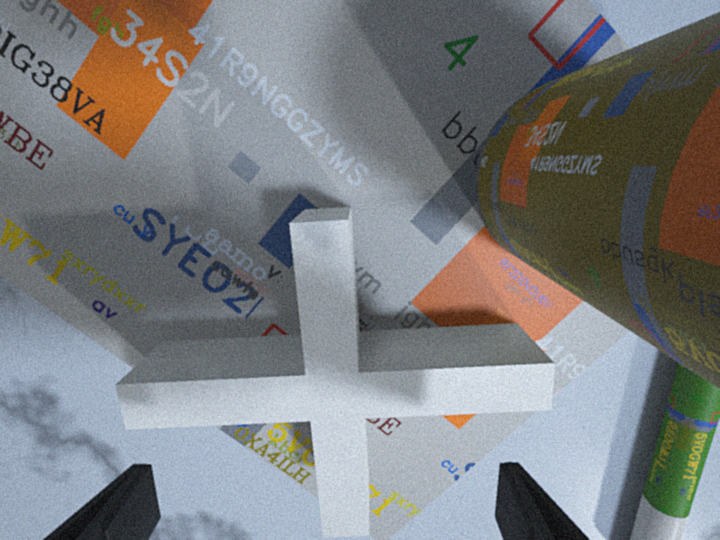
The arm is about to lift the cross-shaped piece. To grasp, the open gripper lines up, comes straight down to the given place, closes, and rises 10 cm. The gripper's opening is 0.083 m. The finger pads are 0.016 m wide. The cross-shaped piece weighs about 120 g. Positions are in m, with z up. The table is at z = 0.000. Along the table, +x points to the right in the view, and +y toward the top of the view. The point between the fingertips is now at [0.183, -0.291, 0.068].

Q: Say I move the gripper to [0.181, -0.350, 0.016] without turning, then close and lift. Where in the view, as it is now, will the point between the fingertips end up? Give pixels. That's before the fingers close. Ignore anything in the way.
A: [336, 505]

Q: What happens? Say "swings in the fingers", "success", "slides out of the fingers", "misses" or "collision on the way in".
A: success

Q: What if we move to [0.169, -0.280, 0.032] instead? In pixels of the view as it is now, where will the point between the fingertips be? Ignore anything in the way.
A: [292, 371]

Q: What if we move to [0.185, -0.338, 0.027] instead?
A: [344, 504]
